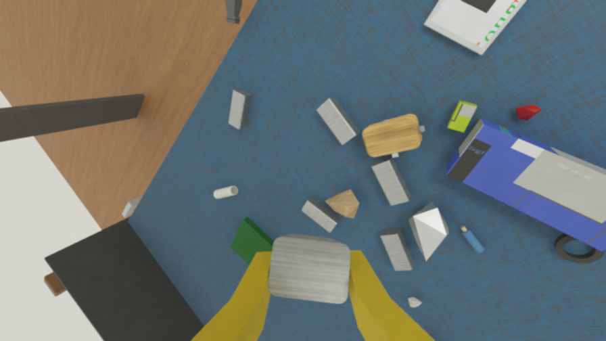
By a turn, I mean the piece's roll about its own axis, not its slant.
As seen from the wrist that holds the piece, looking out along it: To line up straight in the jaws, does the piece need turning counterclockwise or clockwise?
Counterclockwise

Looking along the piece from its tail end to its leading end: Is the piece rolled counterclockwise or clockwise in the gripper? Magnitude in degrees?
Clockwise, 7°
